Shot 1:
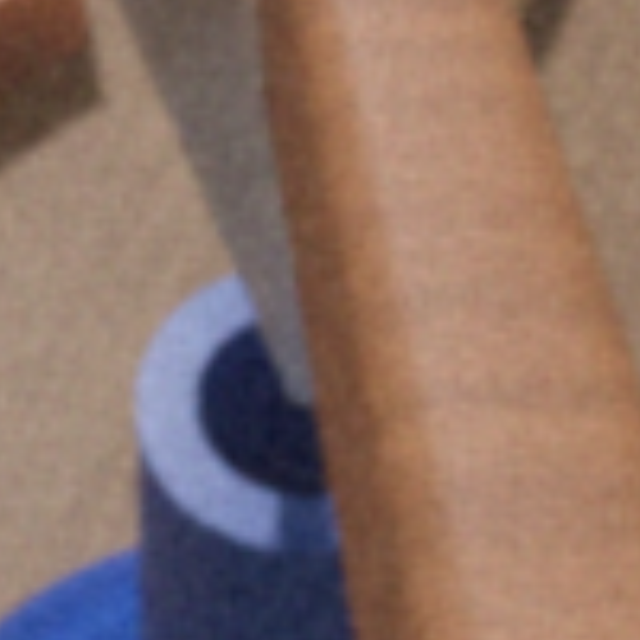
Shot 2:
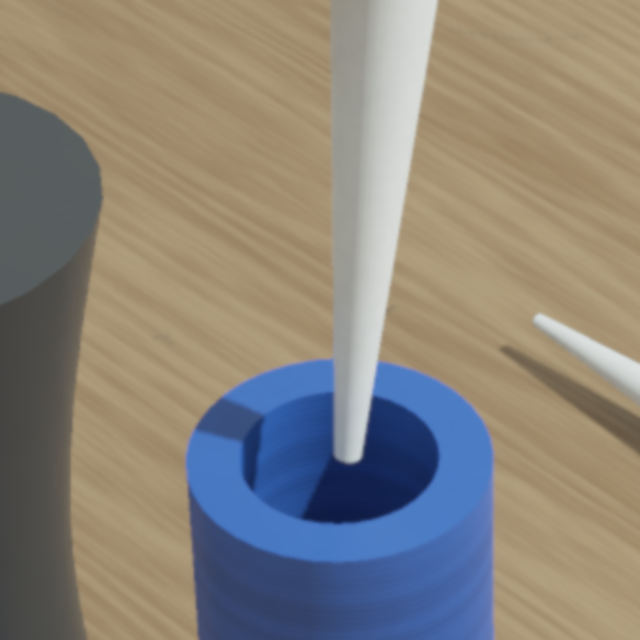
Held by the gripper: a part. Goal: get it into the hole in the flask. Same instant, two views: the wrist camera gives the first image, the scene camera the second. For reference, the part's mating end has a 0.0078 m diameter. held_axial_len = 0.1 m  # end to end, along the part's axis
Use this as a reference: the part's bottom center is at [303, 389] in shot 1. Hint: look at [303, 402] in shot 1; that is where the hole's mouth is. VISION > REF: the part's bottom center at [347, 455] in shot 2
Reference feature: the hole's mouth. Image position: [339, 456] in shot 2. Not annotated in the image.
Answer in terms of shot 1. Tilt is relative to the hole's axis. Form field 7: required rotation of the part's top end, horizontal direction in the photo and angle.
Right, 12°
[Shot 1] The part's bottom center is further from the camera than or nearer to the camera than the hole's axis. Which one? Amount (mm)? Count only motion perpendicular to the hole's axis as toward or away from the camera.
0.6 mm further
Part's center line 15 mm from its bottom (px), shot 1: [253, 223]
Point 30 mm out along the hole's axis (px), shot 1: [320, 43]
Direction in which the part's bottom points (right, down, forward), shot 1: [0.20, 0.75, 0.63]
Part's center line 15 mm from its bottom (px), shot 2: [365, 232]
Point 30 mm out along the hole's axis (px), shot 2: [324, 42]
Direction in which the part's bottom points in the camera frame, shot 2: [-0.04, 0.90, 0.43]
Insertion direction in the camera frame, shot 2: [0.06, 0.81, 0.58]
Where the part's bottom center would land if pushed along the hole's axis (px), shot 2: [347, 459]
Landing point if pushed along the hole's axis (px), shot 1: [302, 393]
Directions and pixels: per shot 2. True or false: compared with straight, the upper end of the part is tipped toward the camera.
False
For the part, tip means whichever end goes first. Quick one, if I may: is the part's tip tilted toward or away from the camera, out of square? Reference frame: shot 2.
Toward
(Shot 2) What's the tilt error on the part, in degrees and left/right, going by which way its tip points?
6° left
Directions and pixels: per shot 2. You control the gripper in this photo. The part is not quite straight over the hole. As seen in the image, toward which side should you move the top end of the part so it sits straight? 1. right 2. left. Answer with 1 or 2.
2
